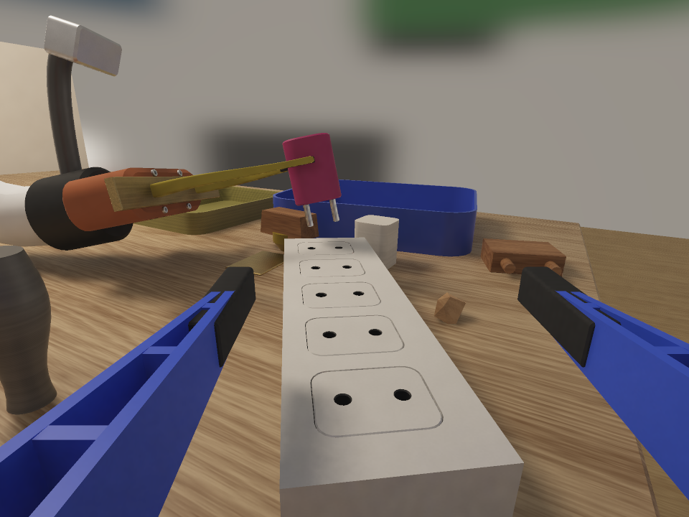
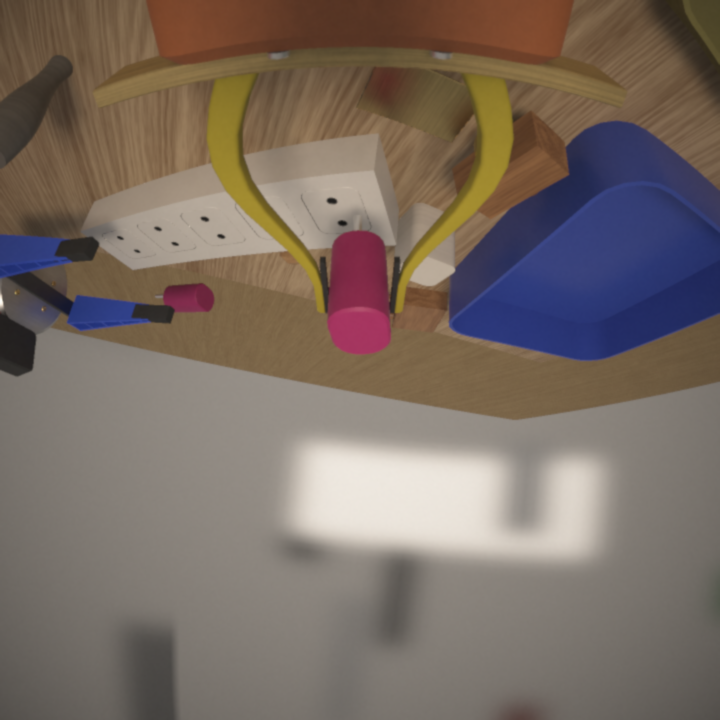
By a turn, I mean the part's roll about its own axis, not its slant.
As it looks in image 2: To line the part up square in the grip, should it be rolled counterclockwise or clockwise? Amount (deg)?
7° clockwise
